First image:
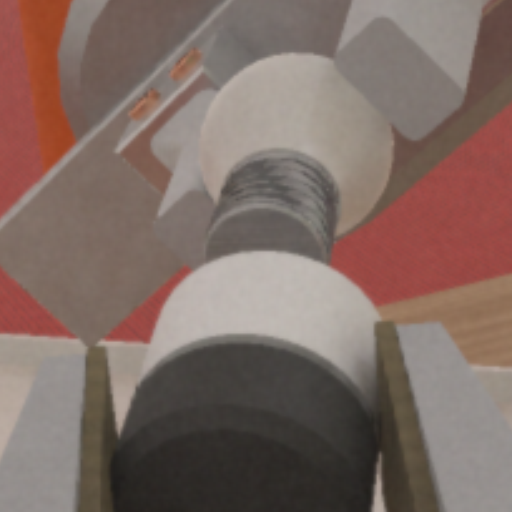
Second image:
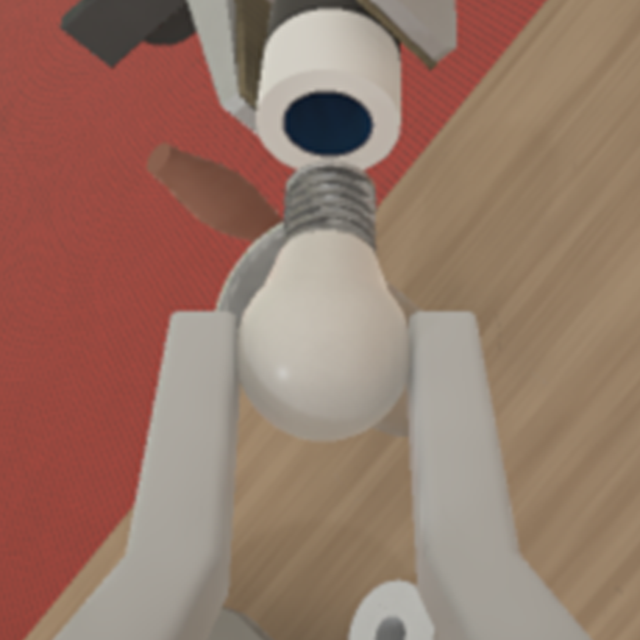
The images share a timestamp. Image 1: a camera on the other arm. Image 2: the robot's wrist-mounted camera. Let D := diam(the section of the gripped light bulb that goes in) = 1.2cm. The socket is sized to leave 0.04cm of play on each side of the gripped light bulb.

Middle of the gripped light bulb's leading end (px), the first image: x=263, y=261
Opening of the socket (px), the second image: x=327, y=124

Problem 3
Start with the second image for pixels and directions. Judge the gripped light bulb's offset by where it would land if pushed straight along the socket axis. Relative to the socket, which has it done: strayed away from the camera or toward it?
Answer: toward

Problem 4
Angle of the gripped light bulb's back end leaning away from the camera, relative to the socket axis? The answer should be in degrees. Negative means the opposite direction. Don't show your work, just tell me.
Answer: 1
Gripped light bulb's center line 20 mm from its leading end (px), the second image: x=325, y=316
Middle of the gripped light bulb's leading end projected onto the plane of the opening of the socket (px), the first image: x=243, y=344
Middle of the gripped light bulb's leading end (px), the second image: x=331, y=189
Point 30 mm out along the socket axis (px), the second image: x=315, y=294
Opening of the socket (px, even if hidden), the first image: x=270, y=353
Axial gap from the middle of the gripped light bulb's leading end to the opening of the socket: 14.6 mm
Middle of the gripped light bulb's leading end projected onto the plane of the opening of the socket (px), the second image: x=336, y=113
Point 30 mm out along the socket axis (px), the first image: x=306, y=192
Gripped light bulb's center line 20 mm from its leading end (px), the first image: x=289, y=169

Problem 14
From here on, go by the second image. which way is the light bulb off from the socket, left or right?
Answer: right

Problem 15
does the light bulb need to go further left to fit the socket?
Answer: yes
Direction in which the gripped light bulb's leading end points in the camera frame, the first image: [-0.25, 0.51, -0.83]

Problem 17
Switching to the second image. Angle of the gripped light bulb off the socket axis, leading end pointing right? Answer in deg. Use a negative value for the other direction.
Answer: -1

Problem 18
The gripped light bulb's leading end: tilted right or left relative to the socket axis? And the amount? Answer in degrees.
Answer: Left, 1°
